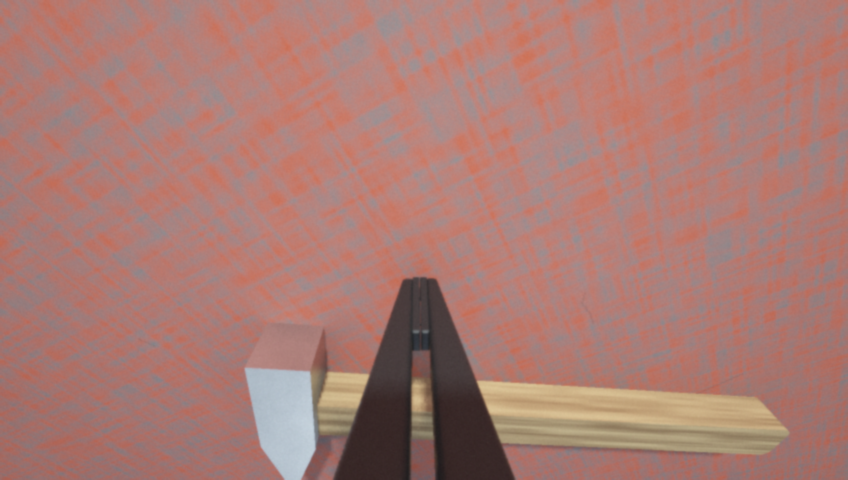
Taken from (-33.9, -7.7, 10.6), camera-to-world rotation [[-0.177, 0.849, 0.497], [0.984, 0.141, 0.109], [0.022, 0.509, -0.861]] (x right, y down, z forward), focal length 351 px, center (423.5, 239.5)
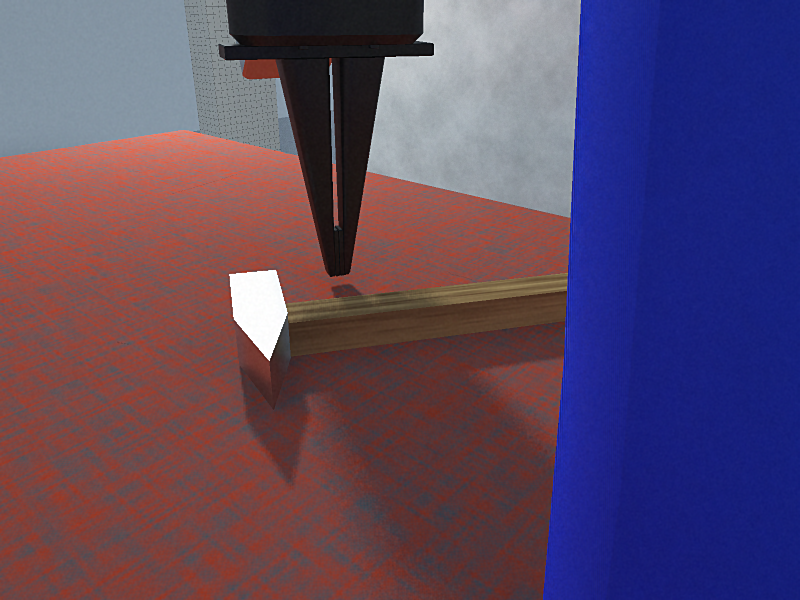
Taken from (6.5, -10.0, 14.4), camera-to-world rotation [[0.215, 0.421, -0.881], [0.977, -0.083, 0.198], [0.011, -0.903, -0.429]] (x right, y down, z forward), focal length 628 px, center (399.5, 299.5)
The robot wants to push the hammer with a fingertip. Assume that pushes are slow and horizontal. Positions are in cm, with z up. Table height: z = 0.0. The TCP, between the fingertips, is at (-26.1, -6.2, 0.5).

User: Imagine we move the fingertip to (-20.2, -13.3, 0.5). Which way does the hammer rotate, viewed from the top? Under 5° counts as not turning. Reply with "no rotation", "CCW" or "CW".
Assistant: CCW

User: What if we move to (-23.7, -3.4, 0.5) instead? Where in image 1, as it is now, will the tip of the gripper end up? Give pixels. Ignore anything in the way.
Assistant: (478, 339)
